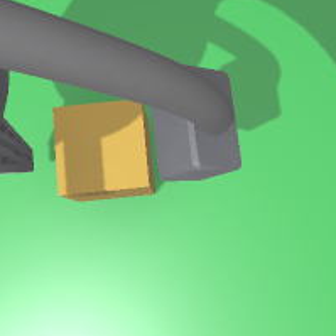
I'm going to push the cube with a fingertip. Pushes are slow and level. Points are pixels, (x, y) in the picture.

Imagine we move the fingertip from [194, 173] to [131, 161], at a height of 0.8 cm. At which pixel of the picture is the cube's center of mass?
[108, 154]

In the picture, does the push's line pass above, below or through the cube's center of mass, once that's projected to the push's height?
Through it

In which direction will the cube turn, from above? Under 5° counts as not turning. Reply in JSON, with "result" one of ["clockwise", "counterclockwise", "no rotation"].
{"result": "no rotation"}
